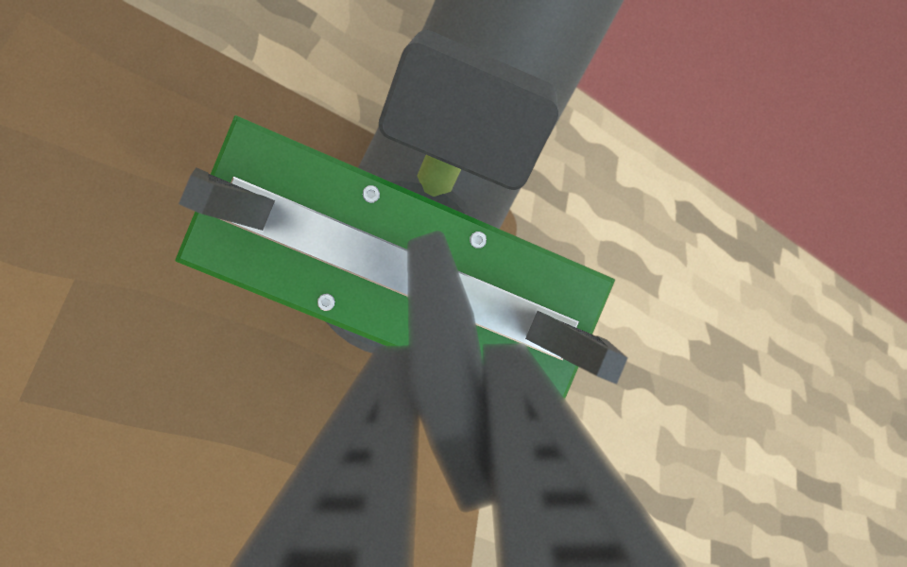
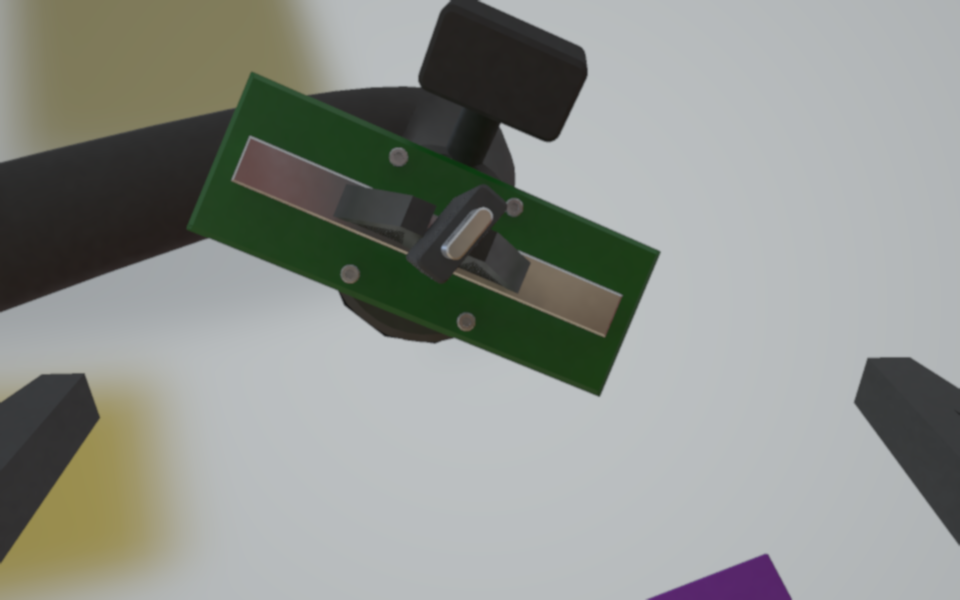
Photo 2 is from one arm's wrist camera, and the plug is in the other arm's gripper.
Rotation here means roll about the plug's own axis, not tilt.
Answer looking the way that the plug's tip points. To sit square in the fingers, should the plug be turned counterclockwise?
no
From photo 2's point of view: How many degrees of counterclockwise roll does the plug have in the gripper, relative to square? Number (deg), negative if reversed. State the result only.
-18
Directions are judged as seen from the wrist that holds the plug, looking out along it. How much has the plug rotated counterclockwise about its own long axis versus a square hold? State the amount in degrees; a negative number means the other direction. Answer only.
+18
